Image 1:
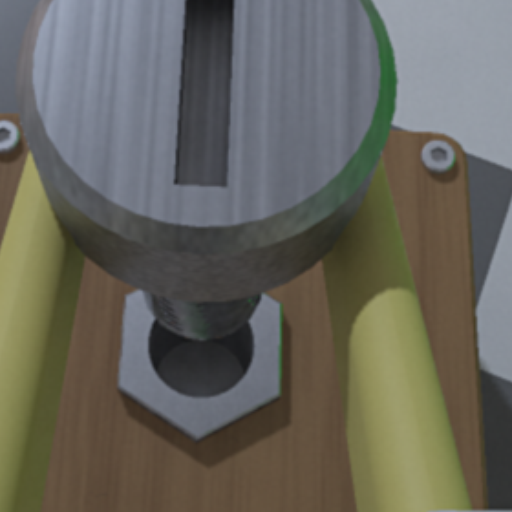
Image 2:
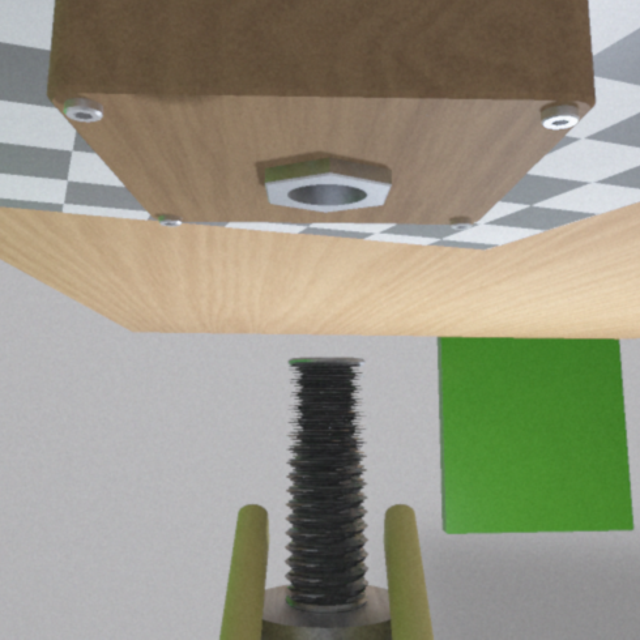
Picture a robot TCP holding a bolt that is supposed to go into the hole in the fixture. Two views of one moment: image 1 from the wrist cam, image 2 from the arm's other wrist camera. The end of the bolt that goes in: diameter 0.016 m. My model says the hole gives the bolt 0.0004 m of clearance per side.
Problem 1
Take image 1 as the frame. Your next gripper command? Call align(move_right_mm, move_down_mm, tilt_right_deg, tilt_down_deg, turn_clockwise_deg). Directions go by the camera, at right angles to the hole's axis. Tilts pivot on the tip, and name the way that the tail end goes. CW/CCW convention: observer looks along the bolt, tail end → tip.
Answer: align(0.0, 0.0, 0, 0, 0)
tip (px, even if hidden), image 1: (203, 281)
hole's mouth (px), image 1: (201, 344)
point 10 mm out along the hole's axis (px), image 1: (201, 328)
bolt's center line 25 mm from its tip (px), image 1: (204, 214)
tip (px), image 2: (326, 358)
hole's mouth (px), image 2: (327, 195)
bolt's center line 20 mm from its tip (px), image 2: (326, 463)
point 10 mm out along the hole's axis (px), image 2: (327, 242)
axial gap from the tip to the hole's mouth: 33.7 mm
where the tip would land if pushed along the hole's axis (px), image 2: (327, 195)
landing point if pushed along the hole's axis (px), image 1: (201, 344)
